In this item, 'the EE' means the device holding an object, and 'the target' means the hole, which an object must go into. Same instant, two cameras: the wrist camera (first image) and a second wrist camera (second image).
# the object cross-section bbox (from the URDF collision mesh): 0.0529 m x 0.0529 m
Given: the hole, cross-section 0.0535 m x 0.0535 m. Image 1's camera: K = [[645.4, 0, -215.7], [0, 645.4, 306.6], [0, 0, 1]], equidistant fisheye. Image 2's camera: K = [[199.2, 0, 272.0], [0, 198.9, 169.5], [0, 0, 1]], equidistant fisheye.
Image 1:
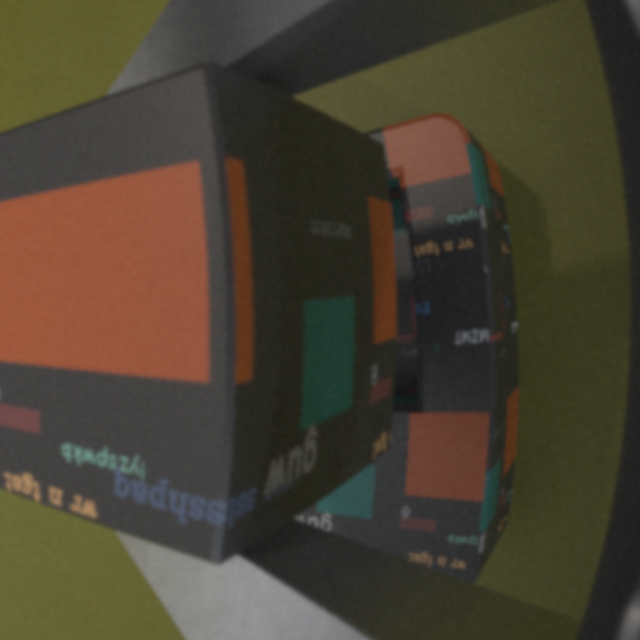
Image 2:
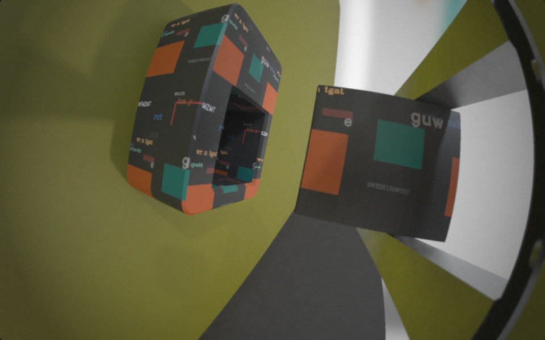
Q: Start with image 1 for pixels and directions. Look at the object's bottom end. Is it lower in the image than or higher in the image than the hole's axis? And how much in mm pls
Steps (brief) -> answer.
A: Leading end at (278, 298), hole at (321, 298)
Gap along the axis ≈ 45.4 mm
Pushed straight in, it lands at (354, 296)
Its miss has a component of 0.9 px up in the image
Scale that way ≈ 4.02 px/mm
Offset = 0.9 / 4.02 = 0.2 mm
=> 0.2 mm higher
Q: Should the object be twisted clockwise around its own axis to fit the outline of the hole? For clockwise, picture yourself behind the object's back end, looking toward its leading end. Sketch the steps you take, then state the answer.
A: Across its leading end, its midline runs from (268, 167) to (275, 428)
Matched to the hole, that would run from (261, 169) to (282, 429)
So it's rolled about 4° clockwise
=> no
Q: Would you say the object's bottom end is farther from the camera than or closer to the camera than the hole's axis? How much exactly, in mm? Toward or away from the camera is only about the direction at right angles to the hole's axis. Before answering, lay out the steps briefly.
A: Image 1: leading end at (278, 298), hole at (321, 298)
Image 2: leading end at (315, 155), hole at (245, 144)
Let g be the gap along the axis, d the offset away from image 1's camera, and s the offset downward in image 1
s ≈ -0.2 mm
In image 1 it looks 9.4 mm out along the axis: 0.41 g + 0.91 d = 9.4
In image 2 it looks 35.8 mm out along the axis: 0.89 g + 0.46 d + 0.05 s = 35.8
Solving: g = 45.5 mm, d = -10.2 mm
=> 10.2 mm closer
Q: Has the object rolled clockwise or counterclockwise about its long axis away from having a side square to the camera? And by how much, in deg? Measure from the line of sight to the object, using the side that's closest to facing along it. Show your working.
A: Across its leading end, its midline runs from (268, 167) to (275, 428)
Square to the camera, that would run from (263, 169) to (281, 429)
So it's rolled about 3° clockwise
=> 3° clockwise
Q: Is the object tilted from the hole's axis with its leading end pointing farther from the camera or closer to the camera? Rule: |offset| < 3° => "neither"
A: neither
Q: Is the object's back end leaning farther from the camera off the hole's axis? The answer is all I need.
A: no
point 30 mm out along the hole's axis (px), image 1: (271, 299)
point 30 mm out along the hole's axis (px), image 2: (291, 152)
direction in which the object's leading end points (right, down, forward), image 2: [-0.92, -0.18, 0.34]
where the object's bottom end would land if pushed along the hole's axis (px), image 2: (237, 141)
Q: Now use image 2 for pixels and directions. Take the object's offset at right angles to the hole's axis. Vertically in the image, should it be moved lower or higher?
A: Lower
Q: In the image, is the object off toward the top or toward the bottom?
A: Top
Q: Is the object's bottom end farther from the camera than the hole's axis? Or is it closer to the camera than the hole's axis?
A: closer
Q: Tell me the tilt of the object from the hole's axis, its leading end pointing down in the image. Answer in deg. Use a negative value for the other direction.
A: 1
